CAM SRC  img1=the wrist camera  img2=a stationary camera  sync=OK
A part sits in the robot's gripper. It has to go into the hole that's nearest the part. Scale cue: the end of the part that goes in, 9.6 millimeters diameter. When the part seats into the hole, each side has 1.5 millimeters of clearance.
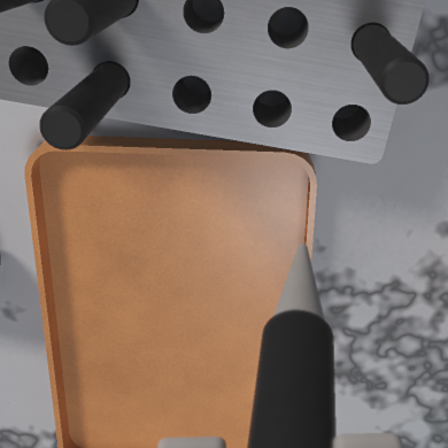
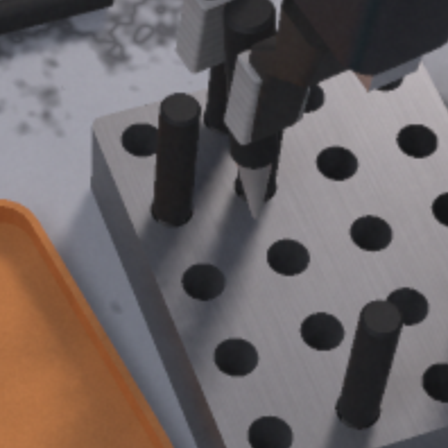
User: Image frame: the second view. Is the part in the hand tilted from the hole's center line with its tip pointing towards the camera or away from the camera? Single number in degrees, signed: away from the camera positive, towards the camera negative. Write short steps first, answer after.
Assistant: If it were straight, the part would be seen about 34° from end-on
It's seen about 36° from end-on
Its back end leans 36 - 34 = 2° away from the camera, so its tip points towards the camera
So: -2
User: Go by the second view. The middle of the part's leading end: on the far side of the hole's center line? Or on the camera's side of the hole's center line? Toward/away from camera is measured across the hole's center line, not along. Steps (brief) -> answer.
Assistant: The second view: tip at [256, 215], hole at [236, 357]
The first view: tip at [302, 248], hole at [272, 109]
Let g be the gap along the axis, d the offset away from the second view's camera, and s the offset to the right in the second view
s ≈ -0.2 mm
In the second view it looks 34.7 mm out along the axis: 0.5 g + 0.87 d = 34.7
In the first view it looks 27.5 mm out along the axis: 0.28 g - 0.62 d - 0.73 s = 27.5
Solving: g = 81.8 mm, d = -7.2 mm
So: Camera's side
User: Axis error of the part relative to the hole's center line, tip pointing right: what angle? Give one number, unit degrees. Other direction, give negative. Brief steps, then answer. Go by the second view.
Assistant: Tip at [256, 215]
50 mm back along its center line: [251, 84]
If it were straight, that would be at [274, 91]
The difference has a component of 23.1 px left
At about 4.51 px/mm, that's 23.1 / 4.51 = 5.1 mm
Its back end leans asin(5.1 / 50) = 6° that way, so its tip points right
So: 6
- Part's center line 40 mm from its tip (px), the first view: [294, 405]
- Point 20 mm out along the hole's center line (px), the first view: [272, 128]
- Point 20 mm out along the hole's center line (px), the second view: [241, 320]
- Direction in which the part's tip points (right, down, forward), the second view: [0.05, 0.55, 0.83]
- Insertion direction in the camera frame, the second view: [-0.05, 0.52, 0.85]
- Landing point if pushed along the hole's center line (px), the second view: [232, 379]
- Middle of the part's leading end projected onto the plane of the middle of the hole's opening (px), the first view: [289, 122]
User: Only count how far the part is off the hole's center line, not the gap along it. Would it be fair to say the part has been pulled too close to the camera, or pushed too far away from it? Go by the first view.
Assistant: pushed
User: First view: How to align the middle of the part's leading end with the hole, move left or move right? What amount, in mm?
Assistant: Left, 5.1 mm
